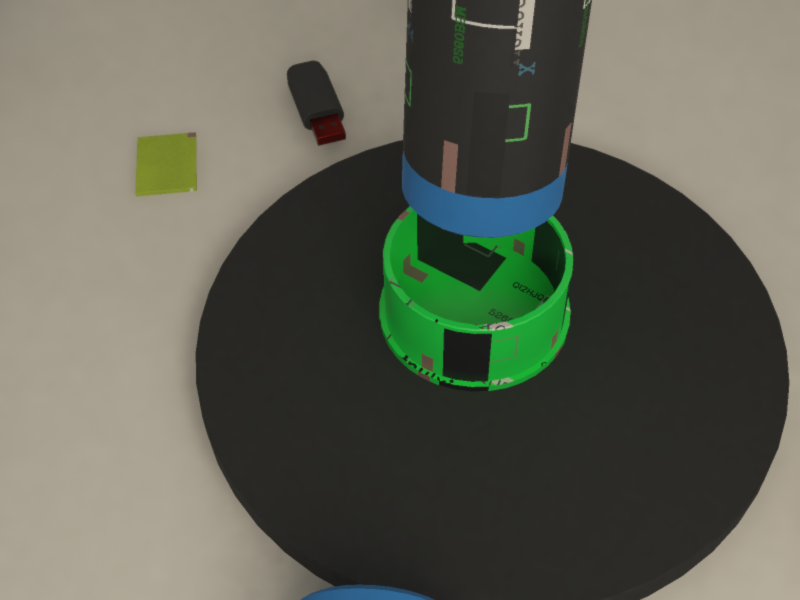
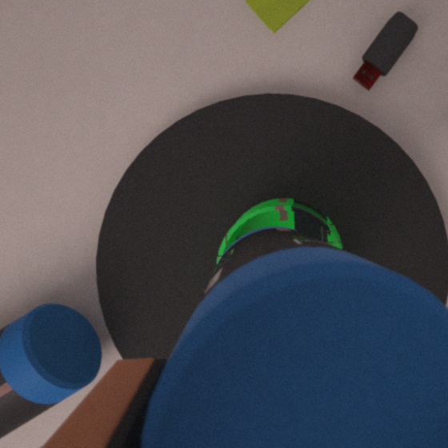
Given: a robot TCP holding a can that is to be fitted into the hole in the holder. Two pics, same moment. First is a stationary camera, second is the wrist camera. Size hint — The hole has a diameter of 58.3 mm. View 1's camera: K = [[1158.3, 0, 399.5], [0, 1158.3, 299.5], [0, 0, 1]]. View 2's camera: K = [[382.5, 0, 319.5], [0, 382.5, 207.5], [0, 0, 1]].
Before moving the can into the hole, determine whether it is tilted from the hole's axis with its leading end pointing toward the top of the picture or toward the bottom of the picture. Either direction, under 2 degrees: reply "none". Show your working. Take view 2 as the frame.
Leading end at (274, 286)
50 mm back along its center line: (287, 321)
If it were straight, that would be at (259, 335)
The difference has a component of 11.9 px toward the top of the picture
At about 3.46 px/mm, that's 11.9 / 3.46 = 3.4 mm
Its back end leans asin(3.4 / 50) = 4° that way, so its leading end points toward the bottom of the picture
=> Down
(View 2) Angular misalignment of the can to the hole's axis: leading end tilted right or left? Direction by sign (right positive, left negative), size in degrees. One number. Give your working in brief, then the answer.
Leading end at (274, 286)
50 mm back along its center line: (287, 321)
If it were straight, that would be at (259, 335)
The difference has a component of 28.4 px right
At about 3.55 px/mm, that's 28.4 / 3.55 = 8.0 mm
Its back end leans asin(8.0 / 50) = 9° that way, so its leading end points left
=> -9
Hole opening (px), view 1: (477, 254)
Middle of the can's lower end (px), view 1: (481, 191)
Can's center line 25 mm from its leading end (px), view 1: (487, 123)
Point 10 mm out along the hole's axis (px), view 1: (479, 234)
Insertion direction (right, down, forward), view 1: [0.01, 0.61, 0.79]
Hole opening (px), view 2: (280, 269)
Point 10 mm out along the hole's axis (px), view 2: (279, 273)
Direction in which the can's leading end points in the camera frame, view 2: [-0.19, 0.00, 0.98]
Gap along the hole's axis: 30.6 mm
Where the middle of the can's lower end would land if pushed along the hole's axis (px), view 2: (280, 269)
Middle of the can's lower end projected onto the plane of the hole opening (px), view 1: (477, 254)
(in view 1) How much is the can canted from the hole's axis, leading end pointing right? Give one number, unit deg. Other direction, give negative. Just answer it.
-1
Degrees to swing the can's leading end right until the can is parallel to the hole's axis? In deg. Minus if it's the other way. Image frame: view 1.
1
